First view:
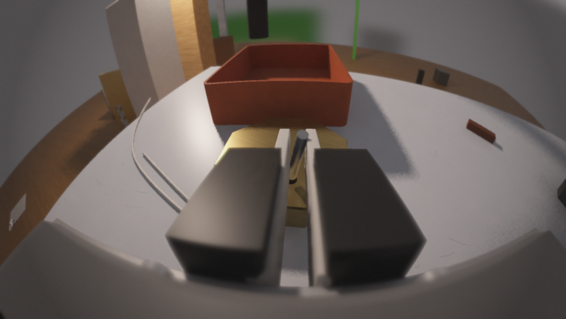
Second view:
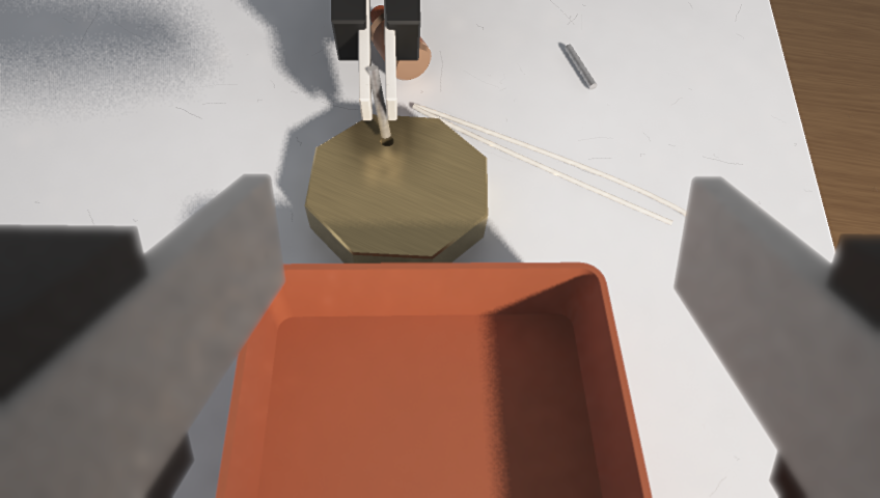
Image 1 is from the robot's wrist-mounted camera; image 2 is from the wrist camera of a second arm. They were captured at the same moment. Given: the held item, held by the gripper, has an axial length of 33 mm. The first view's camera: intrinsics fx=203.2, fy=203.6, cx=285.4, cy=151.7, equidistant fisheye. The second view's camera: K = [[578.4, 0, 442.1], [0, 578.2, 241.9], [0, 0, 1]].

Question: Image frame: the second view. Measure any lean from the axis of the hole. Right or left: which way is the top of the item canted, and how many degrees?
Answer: Left, 7 degrees

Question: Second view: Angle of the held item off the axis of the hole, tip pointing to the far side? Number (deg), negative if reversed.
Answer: -16

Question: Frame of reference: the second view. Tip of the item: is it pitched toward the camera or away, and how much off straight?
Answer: Toward, 16°

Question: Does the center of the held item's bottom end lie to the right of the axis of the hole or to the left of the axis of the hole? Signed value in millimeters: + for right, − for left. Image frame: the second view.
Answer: -0.5

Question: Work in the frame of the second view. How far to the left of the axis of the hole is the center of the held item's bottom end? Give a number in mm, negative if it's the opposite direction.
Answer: +0.5
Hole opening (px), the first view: (291, 179)
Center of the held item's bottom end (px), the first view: (291, 175)
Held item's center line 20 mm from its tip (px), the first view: (297, 154)
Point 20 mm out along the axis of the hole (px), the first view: (290, 149)
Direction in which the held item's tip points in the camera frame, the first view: [-0.09, 0.55, 0.83]
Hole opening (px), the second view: (387, 141)
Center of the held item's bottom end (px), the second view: (386, 135)
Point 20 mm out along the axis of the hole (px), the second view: (386, 109)
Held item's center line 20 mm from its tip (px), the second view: (378, 96)
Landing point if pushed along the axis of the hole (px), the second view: (386, 140)
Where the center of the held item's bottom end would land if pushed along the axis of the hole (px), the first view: (292, 180)

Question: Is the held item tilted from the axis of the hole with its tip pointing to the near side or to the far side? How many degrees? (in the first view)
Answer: 16° to the far side

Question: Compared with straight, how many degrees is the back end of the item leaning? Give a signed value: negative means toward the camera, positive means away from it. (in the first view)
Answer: -16°
